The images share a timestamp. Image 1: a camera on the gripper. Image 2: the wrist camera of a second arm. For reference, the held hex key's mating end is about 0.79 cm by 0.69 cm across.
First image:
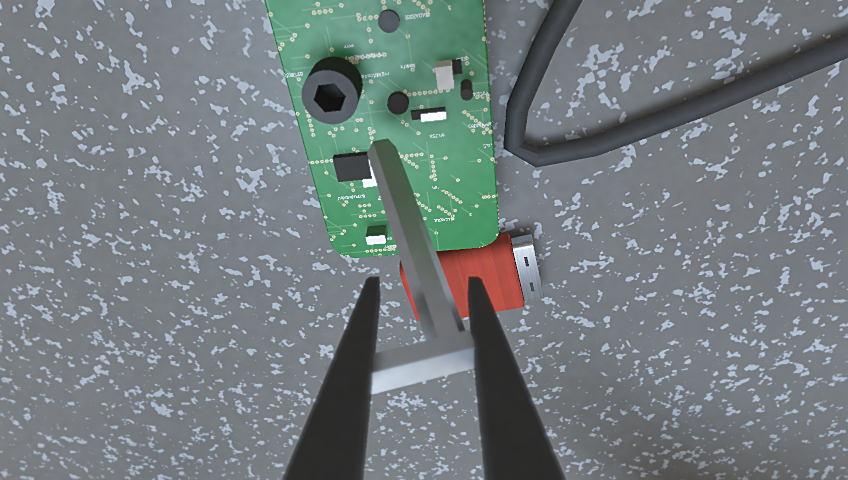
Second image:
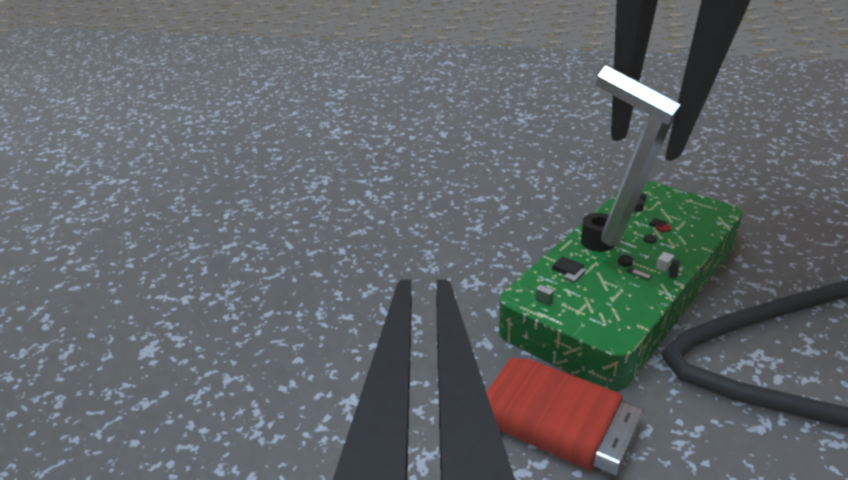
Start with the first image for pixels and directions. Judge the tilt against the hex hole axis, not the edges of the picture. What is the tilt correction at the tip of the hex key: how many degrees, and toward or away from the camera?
3° away from the camera
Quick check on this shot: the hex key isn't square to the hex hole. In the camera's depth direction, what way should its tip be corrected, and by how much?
Away from the camera, 3°
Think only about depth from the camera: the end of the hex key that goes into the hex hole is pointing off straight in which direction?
Toward the camera
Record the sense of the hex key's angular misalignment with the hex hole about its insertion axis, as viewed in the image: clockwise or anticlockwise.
clockwise
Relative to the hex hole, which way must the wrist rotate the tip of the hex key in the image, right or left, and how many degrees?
Right, 19 degrees
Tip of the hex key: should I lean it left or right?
Right.
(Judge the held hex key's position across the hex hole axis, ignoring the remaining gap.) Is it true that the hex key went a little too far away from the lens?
Yes
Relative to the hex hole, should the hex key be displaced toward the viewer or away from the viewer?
Toward the viewer
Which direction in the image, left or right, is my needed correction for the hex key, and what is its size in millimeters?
Left, 16.5 mm
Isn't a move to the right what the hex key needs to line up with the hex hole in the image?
No
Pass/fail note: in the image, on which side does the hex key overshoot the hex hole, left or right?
Right
